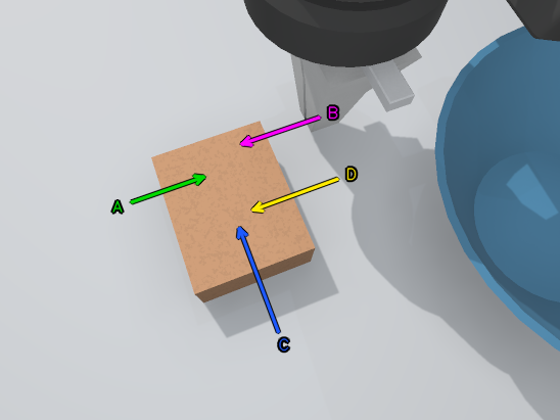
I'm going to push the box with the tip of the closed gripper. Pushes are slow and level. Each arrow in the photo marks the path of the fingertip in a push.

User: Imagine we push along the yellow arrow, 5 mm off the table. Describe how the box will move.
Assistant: It slides along with almost no turn.
